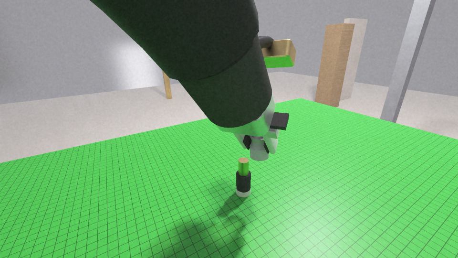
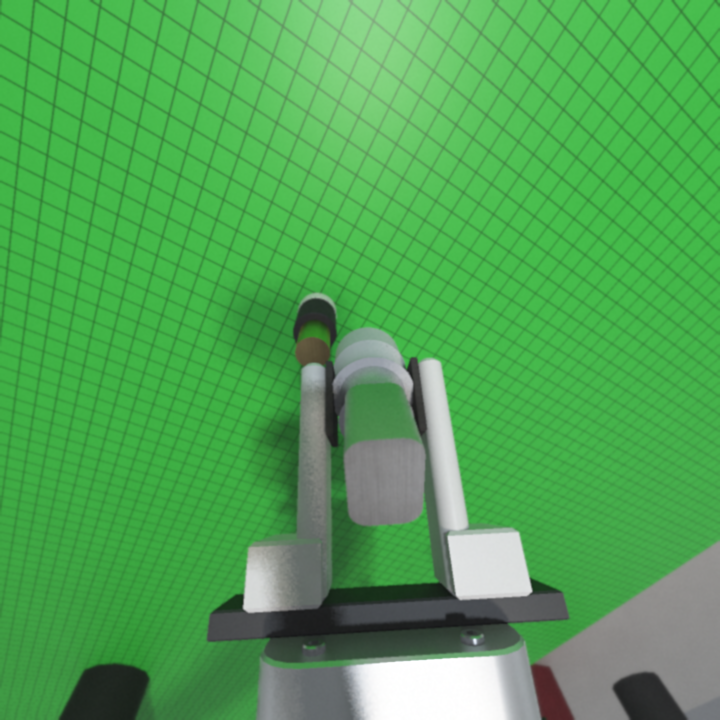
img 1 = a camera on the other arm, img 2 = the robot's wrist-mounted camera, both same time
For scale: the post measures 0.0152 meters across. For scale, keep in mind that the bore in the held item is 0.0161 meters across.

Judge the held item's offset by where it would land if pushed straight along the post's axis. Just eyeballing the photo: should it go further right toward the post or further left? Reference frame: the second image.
It should go further left.
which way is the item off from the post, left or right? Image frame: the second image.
right
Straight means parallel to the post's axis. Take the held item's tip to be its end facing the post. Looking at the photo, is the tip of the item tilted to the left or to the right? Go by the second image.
To the right.
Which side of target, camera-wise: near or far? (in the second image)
Near.
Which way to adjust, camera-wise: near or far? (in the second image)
Far.
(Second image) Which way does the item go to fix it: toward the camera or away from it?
Away from the camera, 2 mm.
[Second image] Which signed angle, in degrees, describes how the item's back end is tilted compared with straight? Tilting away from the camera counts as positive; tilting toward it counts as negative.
-3°
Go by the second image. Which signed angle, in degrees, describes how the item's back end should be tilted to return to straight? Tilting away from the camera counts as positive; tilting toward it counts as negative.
+3°
